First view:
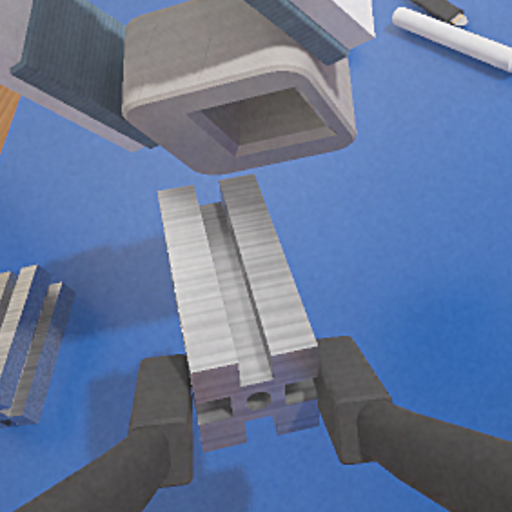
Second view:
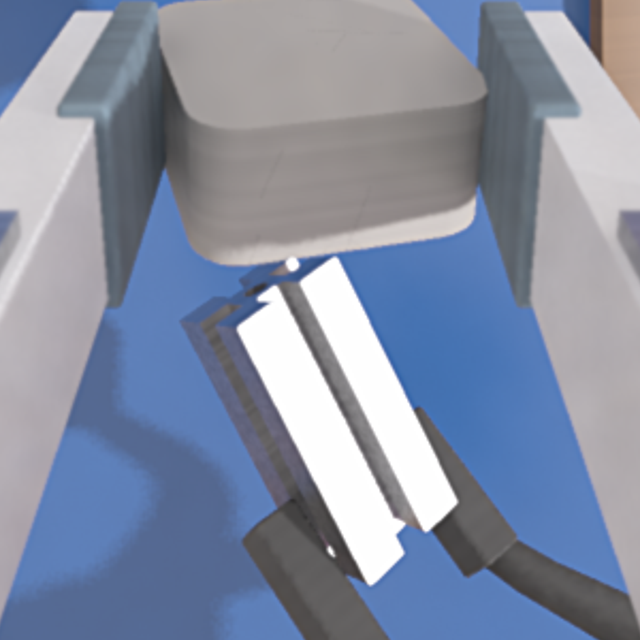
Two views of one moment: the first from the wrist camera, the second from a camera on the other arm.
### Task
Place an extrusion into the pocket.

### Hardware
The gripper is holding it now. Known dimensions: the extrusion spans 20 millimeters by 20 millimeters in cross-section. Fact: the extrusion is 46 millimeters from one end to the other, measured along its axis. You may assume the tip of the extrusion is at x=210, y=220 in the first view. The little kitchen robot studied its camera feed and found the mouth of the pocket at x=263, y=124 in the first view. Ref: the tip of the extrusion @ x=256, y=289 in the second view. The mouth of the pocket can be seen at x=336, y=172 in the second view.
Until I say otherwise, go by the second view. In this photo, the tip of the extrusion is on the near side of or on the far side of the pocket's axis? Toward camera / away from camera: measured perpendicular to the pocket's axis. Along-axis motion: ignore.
near side

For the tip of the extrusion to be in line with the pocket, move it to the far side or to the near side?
far side

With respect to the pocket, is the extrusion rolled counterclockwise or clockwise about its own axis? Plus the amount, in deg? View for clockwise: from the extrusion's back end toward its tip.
24° clockwise

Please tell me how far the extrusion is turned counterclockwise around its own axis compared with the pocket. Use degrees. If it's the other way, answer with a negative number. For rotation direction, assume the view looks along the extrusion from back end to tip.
-24

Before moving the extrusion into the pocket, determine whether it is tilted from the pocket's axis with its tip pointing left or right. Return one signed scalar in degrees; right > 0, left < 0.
-27

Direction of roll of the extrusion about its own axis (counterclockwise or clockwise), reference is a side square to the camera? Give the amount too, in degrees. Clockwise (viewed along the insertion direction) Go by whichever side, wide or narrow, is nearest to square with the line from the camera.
25° clockwise

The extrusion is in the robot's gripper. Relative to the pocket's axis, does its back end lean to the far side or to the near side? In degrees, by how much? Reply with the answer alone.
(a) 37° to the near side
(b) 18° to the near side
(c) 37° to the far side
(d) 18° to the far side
b

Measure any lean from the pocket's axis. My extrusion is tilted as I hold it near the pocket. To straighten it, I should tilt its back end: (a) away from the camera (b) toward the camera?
a
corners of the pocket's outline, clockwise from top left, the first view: x=196, y=115, x=292, y=92, x=327, y=133, x=239, y=152
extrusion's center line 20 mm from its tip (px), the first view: x=228, y=287
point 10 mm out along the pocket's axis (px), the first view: x=266, y=167
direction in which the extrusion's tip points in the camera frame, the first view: [-0.20, -0.52, 0.83]
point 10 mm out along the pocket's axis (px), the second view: x=334, y=226
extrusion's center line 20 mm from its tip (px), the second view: x=310, y=396
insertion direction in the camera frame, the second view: [0.03, -0.89, -0.46]
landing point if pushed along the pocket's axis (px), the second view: x=256, y=184
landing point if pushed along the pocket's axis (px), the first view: x=209, y=136
